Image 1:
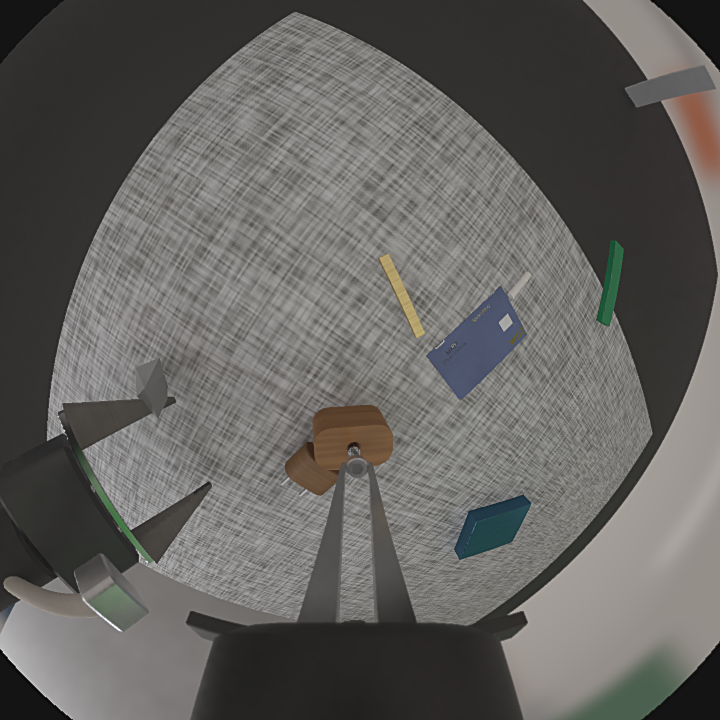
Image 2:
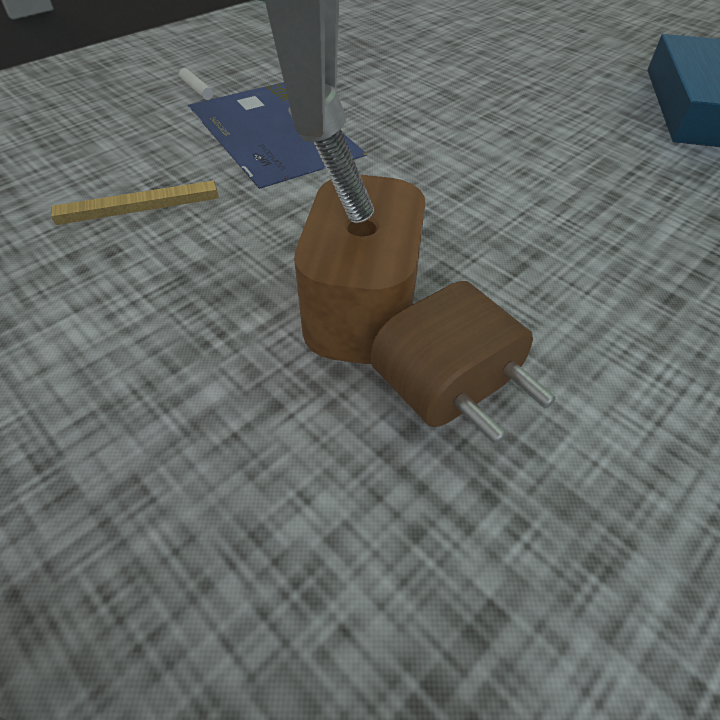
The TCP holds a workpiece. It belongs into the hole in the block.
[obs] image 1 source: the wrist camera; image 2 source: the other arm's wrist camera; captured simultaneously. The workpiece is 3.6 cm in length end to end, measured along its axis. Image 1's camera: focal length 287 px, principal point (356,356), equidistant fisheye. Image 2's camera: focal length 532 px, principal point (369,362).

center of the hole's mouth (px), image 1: (354,448)
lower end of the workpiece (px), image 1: (353,452)
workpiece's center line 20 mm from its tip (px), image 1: (355,460)
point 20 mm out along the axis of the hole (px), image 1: (359,465)
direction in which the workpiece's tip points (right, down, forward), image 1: [-0.06, 0.07, 1.00]
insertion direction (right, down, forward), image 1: [-0.17, -0.27, 0.95]
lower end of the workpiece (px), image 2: (361,214)
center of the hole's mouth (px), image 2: (362,225)
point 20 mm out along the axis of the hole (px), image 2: (362,163)
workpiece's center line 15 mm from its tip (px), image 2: (342,171)
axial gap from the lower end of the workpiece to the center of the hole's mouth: 5 mm
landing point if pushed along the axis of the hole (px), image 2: (361,227)
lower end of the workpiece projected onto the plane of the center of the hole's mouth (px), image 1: (352,448)
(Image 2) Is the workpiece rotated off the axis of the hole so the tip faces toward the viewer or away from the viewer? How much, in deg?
3° away
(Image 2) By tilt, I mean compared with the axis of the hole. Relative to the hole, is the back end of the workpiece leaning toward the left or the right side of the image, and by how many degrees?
Toward the left side, 20 degrees
